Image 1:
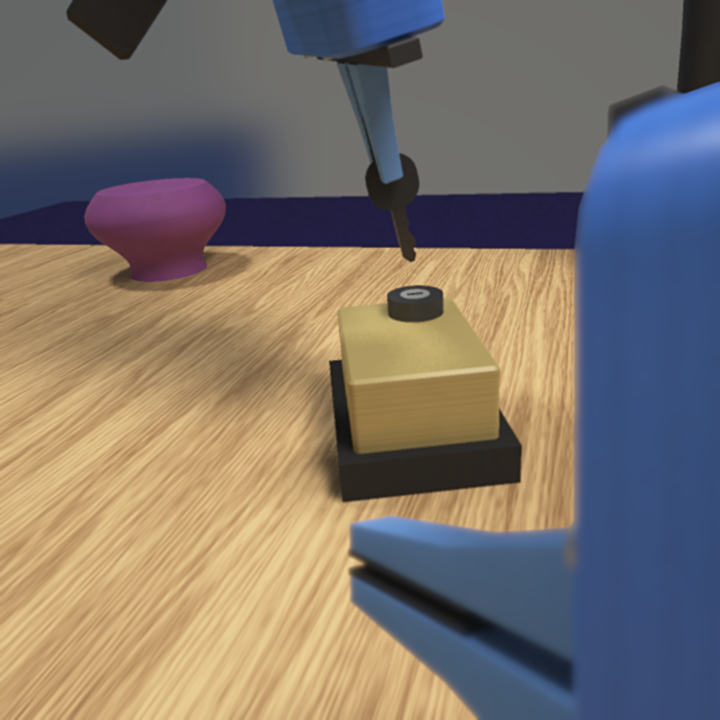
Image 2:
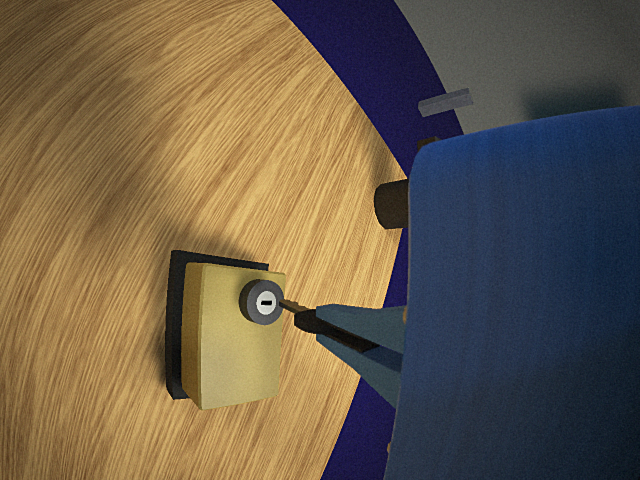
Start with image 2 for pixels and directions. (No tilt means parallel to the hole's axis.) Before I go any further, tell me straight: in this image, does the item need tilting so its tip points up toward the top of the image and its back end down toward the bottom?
No
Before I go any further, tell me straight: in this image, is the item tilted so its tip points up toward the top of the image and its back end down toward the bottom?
Yes
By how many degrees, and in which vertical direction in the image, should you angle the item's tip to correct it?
7° down
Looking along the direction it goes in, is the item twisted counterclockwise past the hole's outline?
Yes.
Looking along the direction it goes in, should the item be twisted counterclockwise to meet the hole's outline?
No.
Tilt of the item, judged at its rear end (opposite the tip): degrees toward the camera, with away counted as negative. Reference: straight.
11°
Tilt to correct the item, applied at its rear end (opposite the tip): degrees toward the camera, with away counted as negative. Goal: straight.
-11°
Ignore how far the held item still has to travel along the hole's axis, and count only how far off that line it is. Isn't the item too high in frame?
Yes
